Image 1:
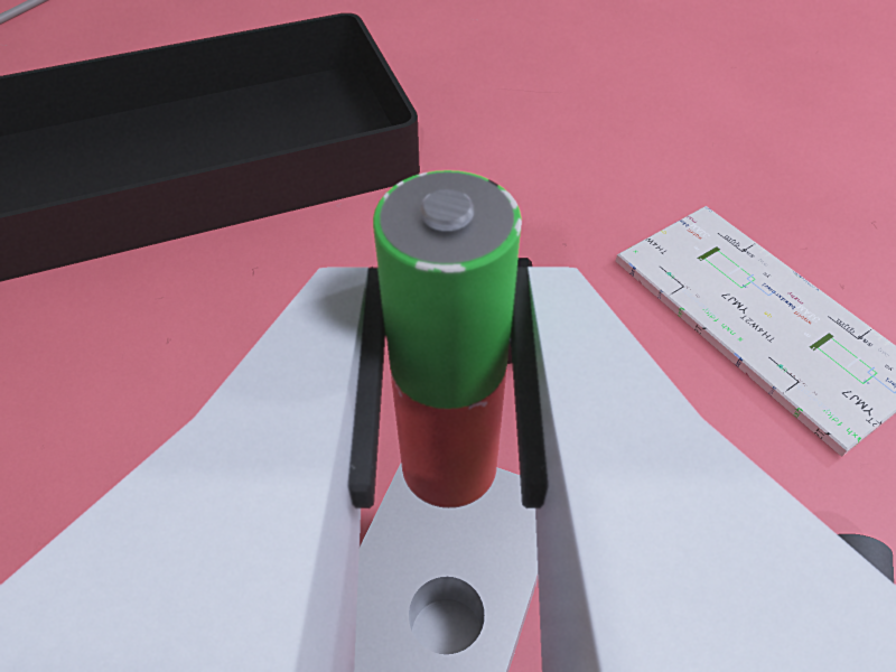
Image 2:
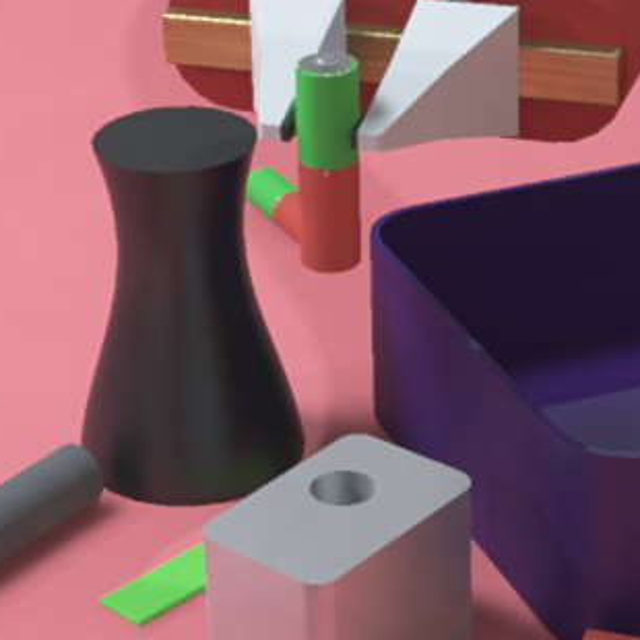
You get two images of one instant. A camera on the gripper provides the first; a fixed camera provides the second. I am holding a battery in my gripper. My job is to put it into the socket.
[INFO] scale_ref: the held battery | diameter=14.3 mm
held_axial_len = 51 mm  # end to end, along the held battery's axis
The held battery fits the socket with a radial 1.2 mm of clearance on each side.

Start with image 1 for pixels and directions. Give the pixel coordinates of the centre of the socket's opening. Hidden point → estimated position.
x=446, y=614
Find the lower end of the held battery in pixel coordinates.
x=449, y=465
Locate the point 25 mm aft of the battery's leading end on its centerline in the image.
x=448, y=367
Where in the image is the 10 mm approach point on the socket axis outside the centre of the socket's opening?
x=446, y=599
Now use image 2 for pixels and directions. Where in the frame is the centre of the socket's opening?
x=343, y=488
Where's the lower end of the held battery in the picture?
x=330, y=260
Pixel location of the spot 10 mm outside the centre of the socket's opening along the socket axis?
x=342, y=452
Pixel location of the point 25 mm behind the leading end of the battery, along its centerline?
x=328, y=163
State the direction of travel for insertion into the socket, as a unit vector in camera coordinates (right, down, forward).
[0.05, 0.90, 0.43]
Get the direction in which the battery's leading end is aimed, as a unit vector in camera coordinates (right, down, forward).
[0.05, 0.90, 0.43]
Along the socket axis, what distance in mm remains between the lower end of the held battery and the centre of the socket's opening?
63.6 mm
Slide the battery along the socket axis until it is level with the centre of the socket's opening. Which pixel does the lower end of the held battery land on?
x=337, y=493
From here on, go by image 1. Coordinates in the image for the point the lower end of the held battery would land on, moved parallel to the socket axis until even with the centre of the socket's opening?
x=448, y=602
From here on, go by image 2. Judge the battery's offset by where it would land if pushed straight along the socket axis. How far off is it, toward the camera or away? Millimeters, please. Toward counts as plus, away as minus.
+2.3 mm
